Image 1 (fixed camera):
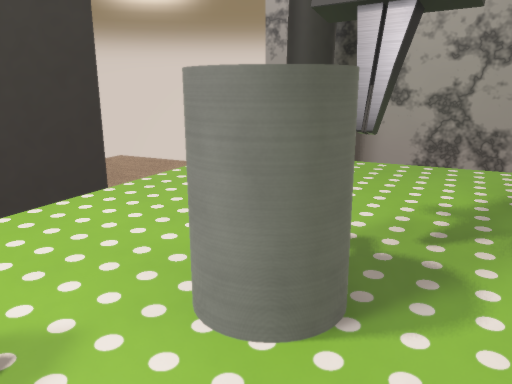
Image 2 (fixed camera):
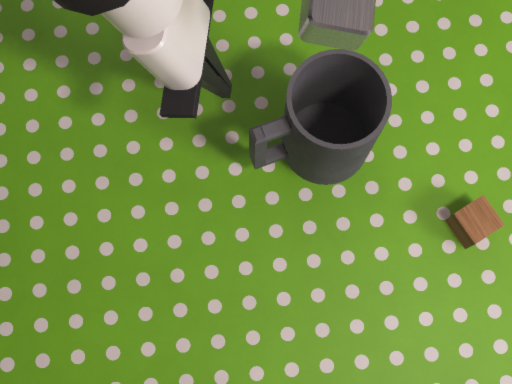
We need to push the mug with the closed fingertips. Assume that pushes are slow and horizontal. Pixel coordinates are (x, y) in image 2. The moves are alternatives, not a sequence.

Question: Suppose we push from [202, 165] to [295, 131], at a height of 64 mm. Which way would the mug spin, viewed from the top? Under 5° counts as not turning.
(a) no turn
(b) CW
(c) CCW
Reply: a

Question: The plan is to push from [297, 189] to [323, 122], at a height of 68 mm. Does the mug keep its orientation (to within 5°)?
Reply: Yes
